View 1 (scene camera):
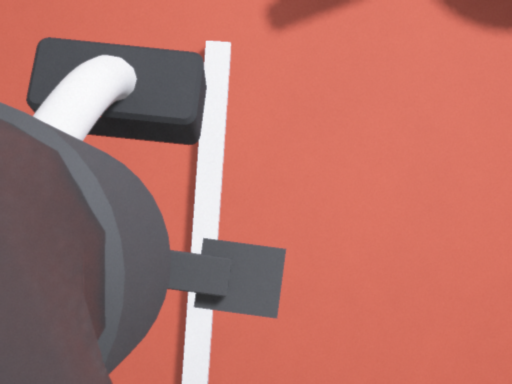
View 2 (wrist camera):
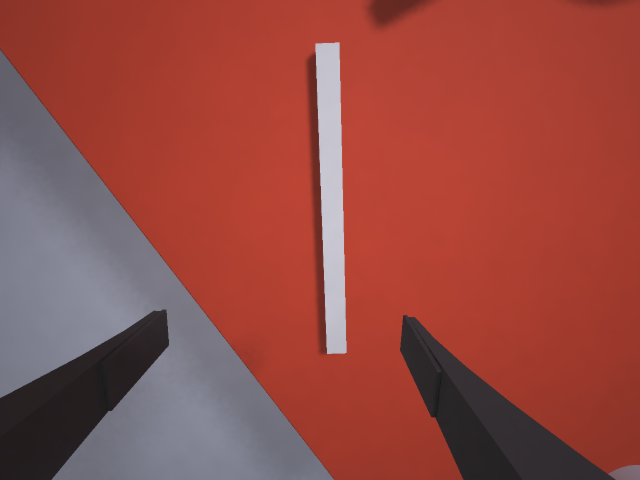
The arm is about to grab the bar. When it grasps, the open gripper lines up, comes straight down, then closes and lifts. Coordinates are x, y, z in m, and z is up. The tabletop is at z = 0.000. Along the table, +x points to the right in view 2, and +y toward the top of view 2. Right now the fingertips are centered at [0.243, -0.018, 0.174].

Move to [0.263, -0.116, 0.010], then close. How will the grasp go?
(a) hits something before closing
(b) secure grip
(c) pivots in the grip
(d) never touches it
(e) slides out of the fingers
b

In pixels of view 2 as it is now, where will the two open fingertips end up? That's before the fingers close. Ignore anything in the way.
[283, 340] and [371, 342]

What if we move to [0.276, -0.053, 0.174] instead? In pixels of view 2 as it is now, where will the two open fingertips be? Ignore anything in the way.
[265, 414] and [483, 419]

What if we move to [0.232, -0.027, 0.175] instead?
[137, 353] and [369, 359]

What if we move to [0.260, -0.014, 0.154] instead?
[230, 295] and [429, 300]
